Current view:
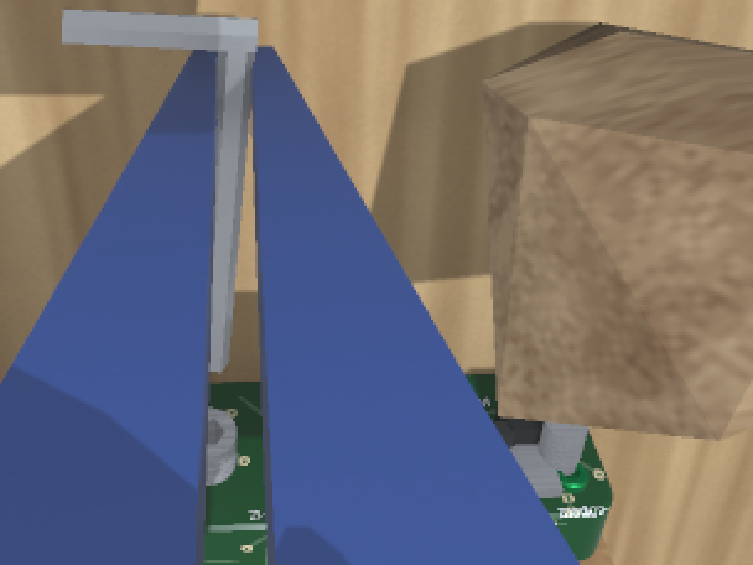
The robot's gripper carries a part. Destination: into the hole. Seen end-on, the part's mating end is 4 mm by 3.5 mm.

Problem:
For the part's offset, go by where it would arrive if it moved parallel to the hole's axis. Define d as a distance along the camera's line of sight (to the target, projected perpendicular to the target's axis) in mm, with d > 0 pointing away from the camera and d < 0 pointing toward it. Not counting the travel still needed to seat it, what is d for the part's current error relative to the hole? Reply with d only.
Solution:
4.8
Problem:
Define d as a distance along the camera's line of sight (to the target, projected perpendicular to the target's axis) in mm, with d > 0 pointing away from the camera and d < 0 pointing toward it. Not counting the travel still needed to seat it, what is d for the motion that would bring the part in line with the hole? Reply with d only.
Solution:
-4.8
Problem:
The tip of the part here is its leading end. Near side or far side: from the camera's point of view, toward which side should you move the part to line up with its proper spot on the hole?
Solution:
Near side
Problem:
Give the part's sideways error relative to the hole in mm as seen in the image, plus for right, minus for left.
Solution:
+0.9 mm
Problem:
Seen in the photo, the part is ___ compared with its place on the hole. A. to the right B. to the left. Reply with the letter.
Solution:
A
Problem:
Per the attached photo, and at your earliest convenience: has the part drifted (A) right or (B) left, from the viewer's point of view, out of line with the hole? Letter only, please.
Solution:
A
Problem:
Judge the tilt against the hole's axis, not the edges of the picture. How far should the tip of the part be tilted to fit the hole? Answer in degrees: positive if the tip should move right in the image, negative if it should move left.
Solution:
+3°
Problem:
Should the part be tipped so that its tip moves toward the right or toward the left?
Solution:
Its tip should move toward the right.
